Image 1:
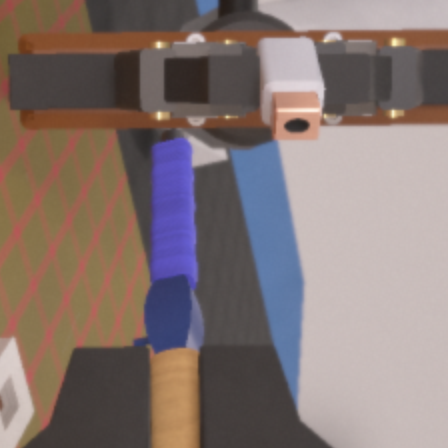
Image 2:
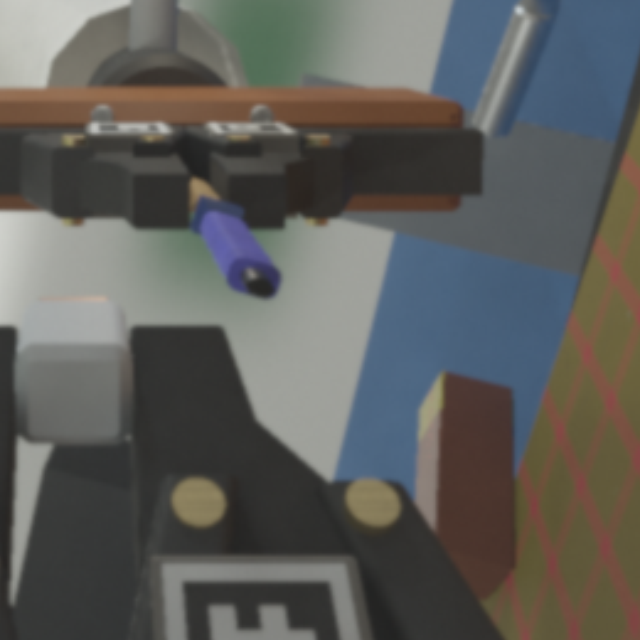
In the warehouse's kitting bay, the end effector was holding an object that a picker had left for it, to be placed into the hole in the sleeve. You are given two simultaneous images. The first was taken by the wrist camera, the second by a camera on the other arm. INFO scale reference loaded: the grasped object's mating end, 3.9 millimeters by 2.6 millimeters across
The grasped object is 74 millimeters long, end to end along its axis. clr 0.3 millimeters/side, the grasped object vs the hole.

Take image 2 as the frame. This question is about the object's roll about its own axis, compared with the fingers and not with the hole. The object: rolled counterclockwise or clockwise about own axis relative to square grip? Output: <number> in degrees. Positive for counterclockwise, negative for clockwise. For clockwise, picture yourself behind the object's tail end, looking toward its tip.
17

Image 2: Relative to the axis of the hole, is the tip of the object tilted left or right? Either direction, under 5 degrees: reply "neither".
neither

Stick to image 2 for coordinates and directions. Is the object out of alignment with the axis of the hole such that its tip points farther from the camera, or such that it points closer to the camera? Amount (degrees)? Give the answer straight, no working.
0 degrees

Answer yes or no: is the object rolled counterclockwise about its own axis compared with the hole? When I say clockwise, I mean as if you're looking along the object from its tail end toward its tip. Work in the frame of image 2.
yes

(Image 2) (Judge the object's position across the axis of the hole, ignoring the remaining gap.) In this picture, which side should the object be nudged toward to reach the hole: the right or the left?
It should be nudged toward the left.

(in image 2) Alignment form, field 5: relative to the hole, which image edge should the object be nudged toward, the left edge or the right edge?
Left edge
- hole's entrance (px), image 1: (297, 125)
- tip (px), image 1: (171, 134)
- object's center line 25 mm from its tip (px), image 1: (172, 231)
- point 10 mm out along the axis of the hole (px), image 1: (303, 159)
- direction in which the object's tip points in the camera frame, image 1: [-0.01, -0.63, 0.78]
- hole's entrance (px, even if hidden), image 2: (73, 326)
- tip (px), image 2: (260, 288)
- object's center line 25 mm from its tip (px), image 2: (232, 243)
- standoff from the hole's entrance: 6 mm
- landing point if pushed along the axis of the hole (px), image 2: (269, 301)
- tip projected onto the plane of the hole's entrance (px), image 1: (171, 113)

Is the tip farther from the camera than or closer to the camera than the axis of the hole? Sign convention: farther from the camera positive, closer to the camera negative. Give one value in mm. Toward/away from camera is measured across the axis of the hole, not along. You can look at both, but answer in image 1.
-6

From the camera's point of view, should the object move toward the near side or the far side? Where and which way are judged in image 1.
Toward the far side.
